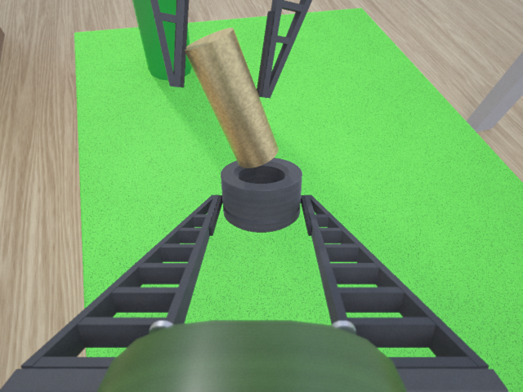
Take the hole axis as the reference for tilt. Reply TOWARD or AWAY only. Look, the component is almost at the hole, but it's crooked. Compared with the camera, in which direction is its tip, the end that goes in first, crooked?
AWAY
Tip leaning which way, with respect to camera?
Away from the camera.
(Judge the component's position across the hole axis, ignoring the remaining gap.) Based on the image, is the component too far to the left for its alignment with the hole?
Yes
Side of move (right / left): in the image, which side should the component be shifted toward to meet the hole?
Right
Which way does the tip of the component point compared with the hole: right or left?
Right
